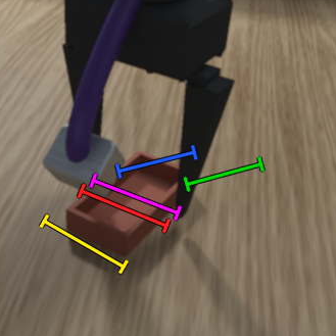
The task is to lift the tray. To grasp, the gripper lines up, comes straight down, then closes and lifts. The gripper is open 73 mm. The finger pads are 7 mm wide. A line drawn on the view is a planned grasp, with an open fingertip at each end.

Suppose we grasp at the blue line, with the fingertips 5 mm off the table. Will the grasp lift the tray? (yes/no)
no
